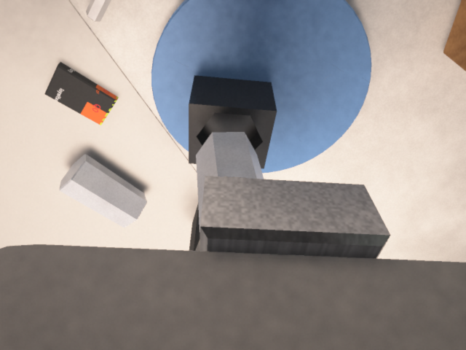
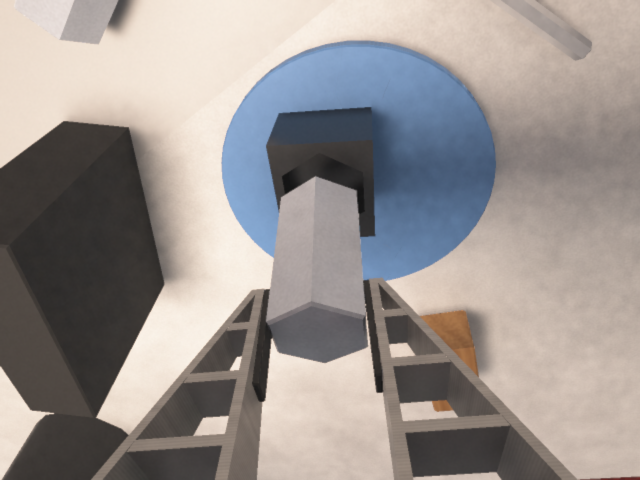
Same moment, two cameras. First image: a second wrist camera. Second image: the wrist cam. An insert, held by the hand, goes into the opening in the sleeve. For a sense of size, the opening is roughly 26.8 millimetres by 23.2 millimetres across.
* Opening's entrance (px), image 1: (229, 139)
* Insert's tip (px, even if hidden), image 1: (226, 153)
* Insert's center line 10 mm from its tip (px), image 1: (229, 170)
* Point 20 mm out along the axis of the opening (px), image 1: (229, 173)
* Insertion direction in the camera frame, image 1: [0.00, -0.69, 0.73]
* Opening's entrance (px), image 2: (324, 194)
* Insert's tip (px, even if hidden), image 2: (321, 209)
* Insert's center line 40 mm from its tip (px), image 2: (318, 334)
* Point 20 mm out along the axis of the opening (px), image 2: (318, 236)
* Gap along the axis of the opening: 9 mm
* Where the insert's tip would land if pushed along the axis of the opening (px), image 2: (323, 190)
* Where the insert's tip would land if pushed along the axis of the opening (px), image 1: (226, 139)
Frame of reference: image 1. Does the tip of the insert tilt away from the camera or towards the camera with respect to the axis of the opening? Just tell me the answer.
Away
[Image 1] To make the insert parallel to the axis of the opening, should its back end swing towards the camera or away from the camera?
Away
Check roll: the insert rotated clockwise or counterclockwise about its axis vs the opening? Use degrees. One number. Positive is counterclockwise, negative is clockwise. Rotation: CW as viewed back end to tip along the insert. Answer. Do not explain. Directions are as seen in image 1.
1
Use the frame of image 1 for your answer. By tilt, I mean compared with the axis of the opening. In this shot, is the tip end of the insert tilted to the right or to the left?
It's tilted to the left.
